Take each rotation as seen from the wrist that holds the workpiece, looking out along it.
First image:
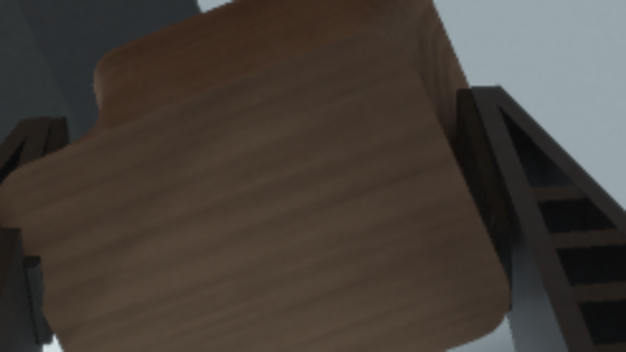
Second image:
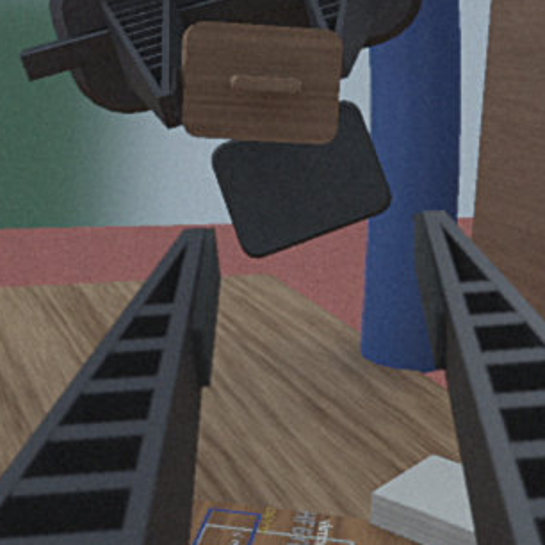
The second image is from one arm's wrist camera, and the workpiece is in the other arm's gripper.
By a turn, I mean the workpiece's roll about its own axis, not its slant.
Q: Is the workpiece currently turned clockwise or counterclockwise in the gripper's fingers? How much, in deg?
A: 20° counterclockwise

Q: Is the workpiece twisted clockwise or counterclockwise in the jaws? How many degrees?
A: 20° counterclockwise
